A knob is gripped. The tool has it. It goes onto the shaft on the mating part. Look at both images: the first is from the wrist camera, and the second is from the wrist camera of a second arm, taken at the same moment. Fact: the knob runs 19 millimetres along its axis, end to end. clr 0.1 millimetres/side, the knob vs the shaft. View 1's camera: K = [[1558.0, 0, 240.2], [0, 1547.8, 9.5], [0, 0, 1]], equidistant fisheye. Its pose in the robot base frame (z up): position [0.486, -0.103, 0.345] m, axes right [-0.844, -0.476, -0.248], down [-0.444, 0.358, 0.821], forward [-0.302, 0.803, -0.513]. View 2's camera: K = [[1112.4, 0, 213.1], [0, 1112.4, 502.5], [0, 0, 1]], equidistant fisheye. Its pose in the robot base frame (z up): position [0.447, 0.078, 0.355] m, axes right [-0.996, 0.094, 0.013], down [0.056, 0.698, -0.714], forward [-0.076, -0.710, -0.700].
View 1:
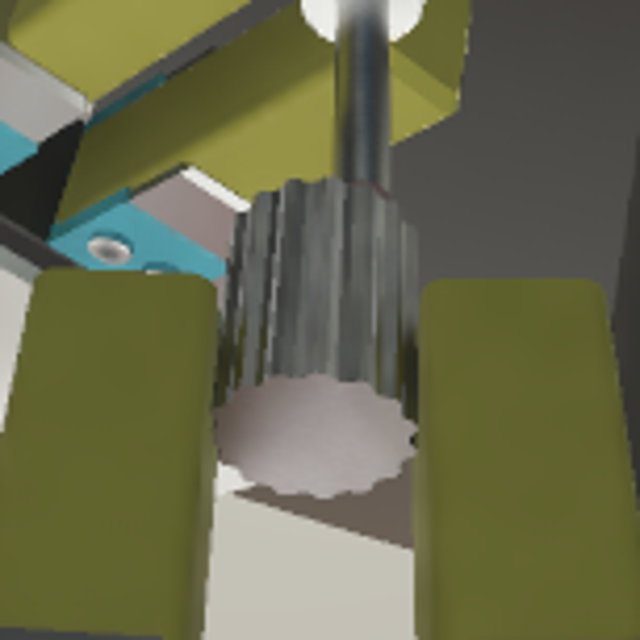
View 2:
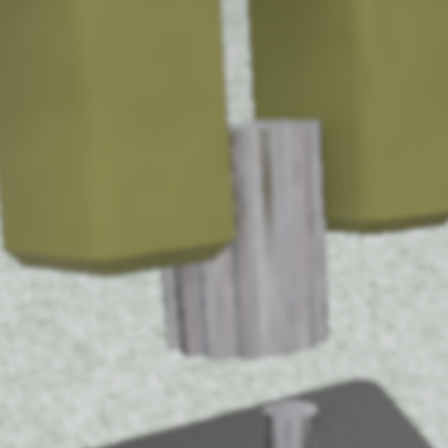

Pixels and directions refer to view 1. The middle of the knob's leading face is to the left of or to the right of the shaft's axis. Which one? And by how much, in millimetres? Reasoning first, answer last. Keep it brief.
Leading end at [323, 243], shaft at [361, 202]
Gap along the axis ≈ 6.8 mm
Pushed straight on, it lands at [325, 182]
Its miss has a component of 36.6 px to the left
Scale that way ≈ 12.22 px/mm
Offset = 36.6 / 12.22 = 3.0 mm
Final answer: Left, 3.0 mm
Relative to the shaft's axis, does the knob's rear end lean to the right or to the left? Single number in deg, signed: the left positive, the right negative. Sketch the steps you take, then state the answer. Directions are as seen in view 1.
Leading end at [323, 243]
10 mm back along its center line: [318, 340]
If it were straight, that would be at [320, 343]
The difference has a component of 2.1 px to the left
At about 13.56 px/mm, that's 2.1 / 13.56 = 0.2 mm
Its rear end leans asin(0.2 / 10) = 1° that way, so its leading end points to the right
Final answer: 1
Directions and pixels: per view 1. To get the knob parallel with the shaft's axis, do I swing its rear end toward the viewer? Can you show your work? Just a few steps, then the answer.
If it were straight, the knob would be seen about 48° from end-on
It's seen about 46° from end-on
Its rear end leans 48 - 46 = 2° toward the viewer, so its leading end points away from the viewer
Final answer: No
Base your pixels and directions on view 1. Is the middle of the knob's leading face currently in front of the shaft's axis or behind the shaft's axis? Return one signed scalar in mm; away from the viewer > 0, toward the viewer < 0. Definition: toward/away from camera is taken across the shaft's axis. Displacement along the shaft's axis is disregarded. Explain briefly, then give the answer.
View 1: leading end at [323, 243], shaft at [361, 202]
View 2: leading end at [247, 339], shaft at [290, 409]
Let g be the gap along the axis, d the offset away from view 1's camera, and s the offset to the right in view 1
s ≈ -3.0 mm
In view 1 it looks 3.3 mm out along the axis: 0.73 g + 0.68 d + 0.01 s = 3.3
In view 2 it looks 6.3 mm out along the axis: 0.95 g - 0.23 d + 0.22 s = 6.3
Solving: g = 6.8 mm, d = -2.4 mm
Final answer: -2.4
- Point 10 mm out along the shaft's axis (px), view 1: [360, 295]
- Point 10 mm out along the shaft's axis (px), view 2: [290, 303]
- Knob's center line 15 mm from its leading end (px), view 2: [238, 173]
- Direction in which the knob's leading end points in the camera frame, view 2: [0.06, 0.92, 0.38]
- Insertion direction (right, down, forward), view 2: [0.02, 0.92, 0.40]
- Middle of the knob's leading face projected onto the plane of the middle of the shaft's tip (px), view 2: [248, 410]
